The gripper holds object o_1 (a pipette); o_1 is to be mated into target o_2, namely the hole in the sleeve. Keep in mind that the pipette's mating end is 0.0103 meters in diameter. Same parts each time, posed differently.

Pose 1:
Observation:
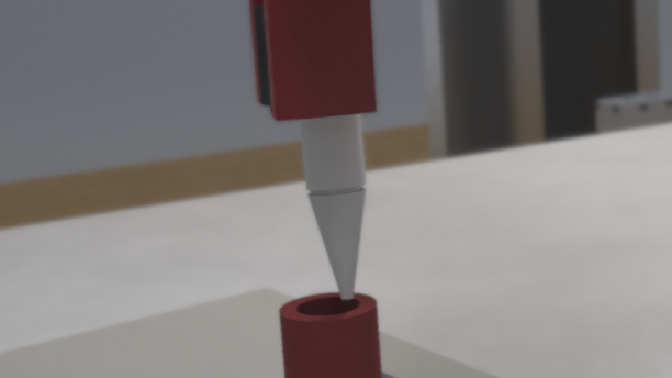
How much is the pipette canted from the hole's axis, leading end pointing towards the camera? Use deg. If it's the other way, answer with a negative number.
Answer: 5
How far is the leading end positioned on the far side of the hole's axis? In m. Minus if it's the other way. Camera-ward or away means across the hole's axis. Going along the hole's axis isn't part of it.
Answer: -0.0038
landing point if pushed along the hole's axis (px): (348, 310)

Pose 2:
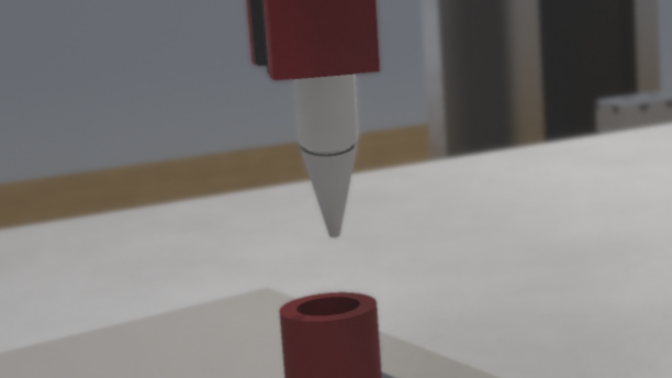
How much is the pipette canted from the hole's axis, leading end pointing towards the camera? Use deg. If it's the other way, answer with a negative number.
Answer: -19
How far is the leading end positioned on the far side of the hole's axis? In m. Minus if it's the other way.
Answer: 0.0046
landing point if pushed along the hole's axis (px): (339, 297)

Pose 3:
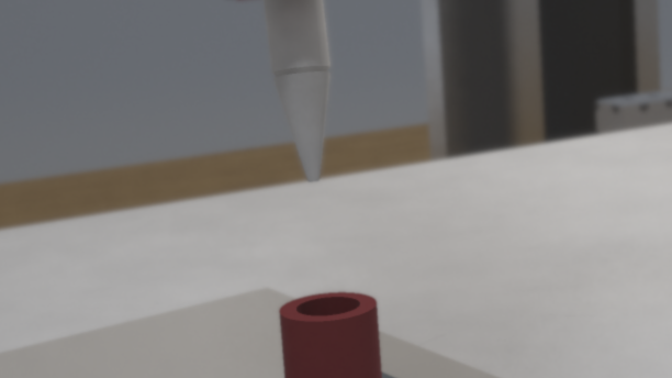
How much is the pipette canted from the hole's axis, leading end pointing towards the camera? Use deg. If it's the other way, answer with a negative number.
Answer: 12
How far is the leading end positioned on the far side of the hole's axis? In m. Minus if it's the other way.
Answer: 0.0017
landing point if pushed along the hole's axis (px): (323, 303)

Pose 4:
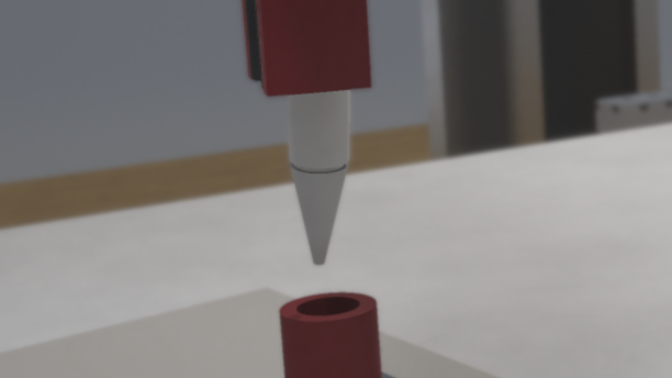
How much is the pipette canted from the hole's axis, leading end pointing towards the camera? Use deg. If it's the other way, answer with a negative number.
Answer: -10
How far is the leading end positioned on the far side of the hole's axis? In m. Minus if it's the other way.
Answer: 0.0016
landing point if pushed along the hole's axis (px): (322, 304)

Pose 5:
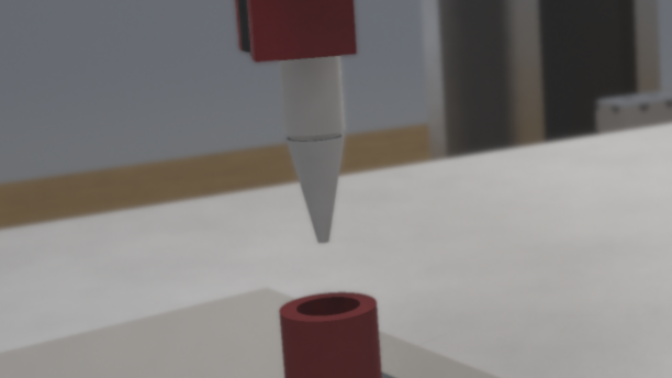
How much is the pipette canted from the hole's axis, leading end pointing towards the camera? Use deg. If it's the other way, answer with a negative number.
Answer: 0
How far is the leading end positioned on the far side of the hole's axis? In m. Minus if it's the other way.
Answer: 0.0000
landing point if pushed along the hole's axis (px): (328, 306)

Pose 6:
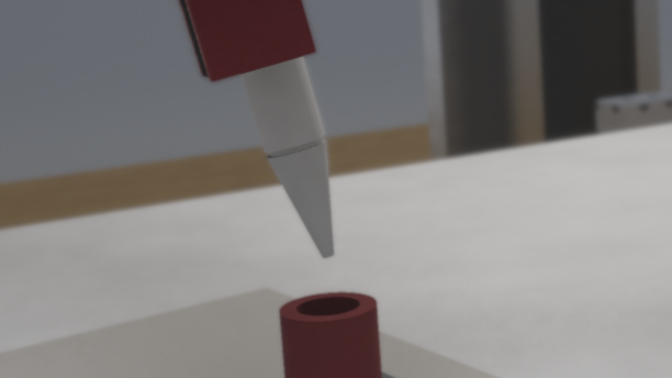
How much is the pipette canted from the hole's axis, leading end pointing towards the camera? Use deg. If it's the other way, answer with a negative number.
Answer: 2
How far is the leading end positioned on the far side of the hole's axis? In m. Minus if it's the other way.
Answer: -0.0123
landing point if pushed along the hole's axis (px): (333, 326)

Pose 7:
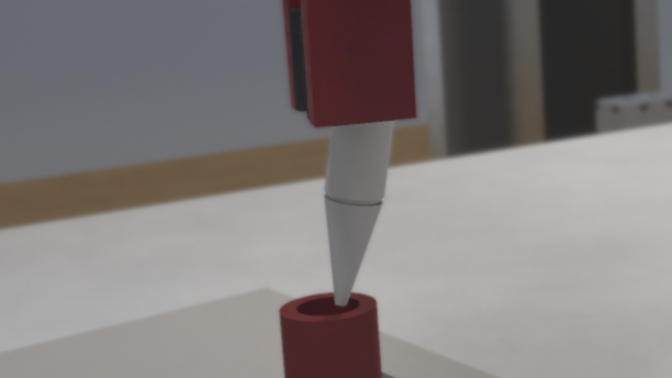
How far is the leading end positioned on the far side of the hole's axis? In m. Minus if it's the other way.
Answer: -0.0048
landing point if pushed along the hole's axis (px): (341, 312)

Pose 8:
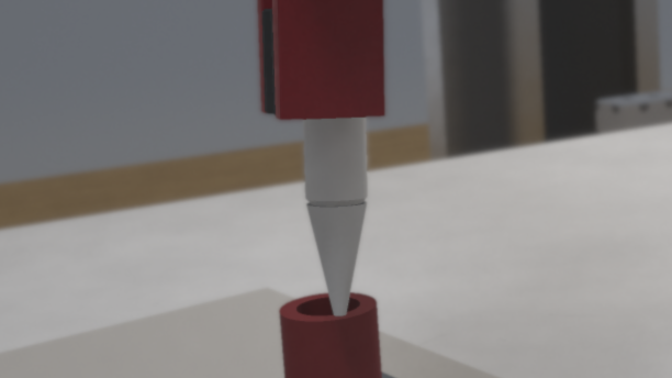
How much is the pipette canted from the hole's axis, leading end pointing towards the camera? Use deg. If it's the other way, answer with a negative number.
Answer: 5
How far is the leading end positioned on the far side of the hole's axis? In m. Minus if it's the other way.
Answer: -0.0122
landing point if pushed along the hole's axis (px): (340, 325)
